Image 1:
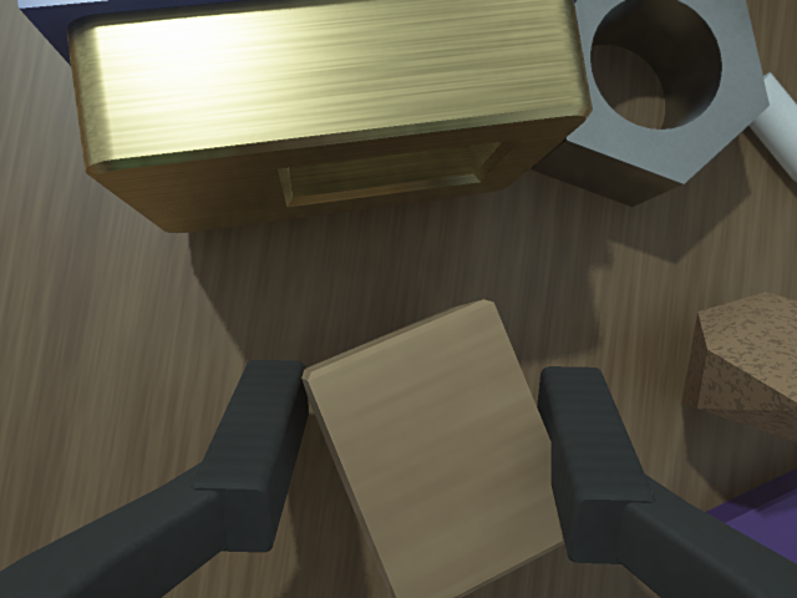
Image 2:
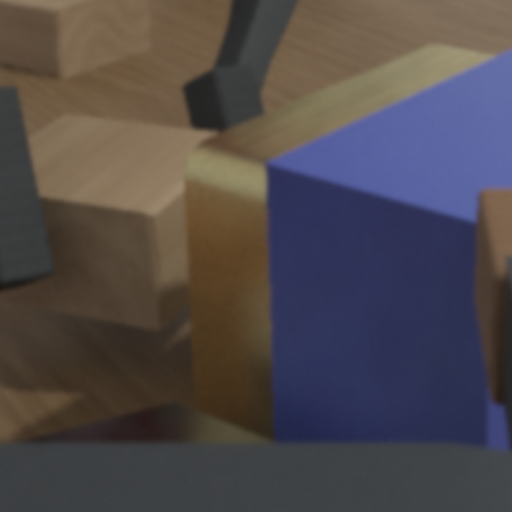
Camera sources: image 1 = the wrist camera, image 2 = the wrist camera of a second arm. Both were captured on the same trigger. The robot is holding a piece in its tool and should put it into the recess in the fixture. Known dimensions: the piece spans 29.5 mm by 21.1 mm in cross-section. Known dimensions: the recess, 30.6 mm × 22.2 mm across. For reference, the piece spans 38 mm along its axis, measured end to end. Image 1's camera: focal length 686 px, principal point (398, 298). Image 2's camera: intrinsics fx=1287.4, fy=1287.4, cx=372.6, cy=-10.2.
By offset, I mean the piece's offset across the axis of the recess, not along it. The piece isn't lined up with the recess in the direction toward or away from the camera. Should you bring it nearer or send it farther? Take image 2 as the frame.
Nearer
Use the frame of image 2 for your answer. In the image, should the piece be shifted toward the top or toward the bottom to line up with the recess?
Toward the top
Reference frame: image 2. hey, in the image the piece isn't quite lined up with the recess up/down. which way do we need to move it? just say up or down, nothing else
up
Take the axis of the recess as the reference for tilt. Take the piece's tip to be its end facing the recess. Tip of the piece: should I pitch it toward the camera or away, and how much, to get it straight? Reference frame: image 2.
Toward, 11°
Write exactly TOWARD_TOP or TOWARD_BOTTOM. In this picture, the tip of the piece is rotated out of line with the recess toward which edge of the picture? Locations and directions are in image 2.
TOWARD_TOP
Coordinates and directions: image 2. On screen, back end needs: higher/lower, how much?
Higher, 8°
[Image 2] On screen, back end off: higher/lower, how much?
Lower, 8°
